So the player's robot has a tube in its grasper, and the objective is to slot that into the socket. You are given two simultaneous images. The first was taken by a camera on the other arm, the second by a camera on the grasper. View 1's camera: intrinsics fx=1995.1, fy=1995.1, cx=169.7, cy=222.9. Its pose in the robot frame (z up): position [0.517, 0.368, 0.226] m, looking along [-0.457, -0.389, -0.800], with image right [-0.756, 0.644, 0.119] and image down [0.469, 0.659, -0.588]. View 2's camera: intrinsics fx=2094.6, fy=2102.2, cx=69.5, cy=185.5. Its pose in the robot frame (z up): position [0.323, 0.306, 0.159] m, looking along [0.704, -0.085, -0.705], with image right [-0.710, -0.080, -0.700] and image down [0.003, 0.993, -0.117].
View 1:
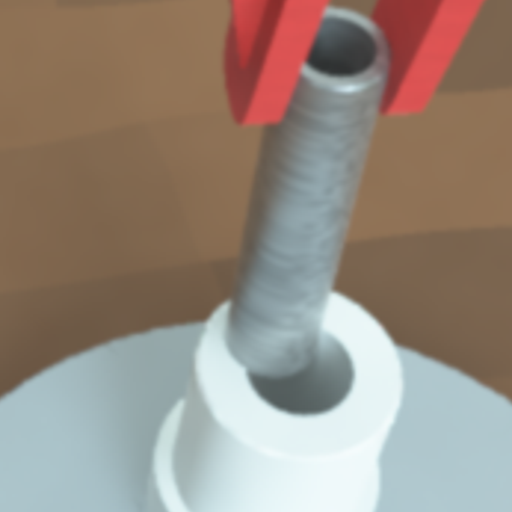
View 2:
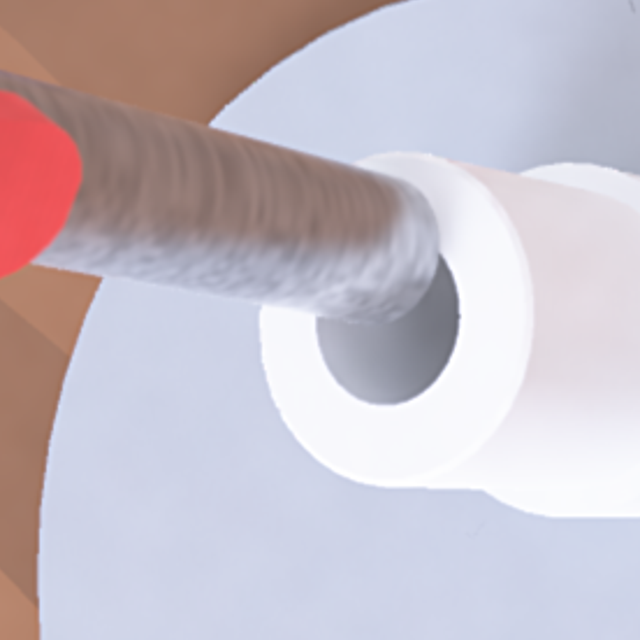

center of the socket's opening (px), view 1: (299, 368)
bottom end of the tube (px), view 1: (270, 337)
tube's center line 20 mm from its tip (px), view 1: (294, 230)
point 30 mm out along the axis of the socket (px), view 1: (350, 210)
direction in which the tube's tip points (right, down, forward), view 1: [-0.09, 0.61, 0.79]
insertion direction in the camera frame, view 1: [-0.12, 0.59, 0.80]
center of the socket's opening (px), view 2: (385, 316)
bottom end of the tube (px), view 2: (376, 249)
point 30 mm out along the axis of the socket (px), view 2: (93, 280)
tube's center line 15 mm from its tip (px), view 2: (240, 218)
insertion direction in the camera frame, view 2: [0.70, 0.12, 0.70]
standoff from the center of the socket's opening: 1.0 mm
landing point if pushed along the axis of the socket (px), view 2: (384, 251)
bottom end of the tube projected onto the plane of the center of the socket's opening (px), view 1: (269, 342)

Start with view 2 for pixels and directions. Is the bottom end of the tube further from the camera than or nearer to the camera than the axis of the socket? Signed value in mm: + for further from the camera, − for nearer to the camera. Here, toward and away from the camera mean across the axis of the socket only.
0.9

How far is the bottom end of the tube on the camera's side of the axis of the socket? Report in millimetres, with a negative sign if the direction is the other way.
-0.9
